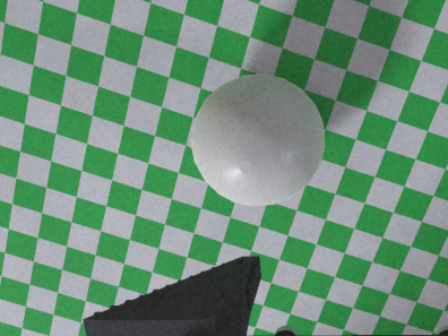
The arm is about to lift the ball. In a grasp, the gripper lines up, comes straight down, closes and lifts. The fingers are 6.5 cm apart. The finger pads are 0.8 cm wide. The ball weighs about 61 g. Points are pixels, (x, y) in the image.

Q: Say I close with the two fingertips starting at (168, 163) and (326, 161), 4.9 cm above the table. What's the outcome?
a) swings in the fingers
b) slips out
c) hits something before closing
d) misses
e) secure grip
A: b
